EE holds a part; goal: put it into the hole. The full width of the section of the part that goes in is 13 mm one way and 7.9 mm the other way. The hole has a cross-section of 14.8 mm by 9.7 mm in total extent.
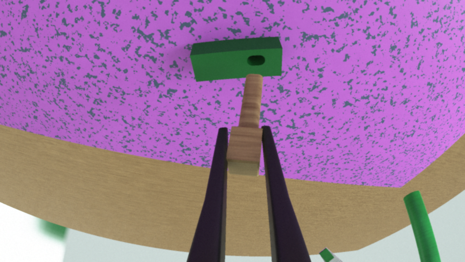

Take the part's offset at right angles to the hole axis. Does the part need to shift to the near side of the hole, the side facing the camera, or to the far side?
near
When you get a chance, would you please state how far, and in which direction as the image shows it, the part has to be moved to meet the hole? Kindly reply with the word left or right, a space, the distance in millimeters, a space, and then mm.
right 3.0 mm
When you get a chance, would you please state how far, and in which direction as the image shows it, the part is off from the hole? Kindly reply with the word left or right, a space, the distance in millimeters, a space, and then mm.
left 3.0 mm
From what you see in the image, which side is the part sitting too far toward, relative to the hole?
The left
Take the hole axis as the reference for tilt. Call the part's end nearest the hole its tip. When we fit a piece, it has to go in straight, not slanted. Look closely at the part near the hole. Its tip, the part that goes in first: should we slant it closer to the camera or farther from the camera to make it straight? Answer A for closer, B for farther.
B
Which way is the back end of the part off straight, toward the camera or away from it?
Away from the camera, by 5°.
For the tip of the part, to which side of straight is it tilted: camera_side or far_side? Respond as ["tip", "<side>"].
["tip", "camera_side"]
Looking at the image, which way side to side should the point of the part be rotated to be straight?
Left
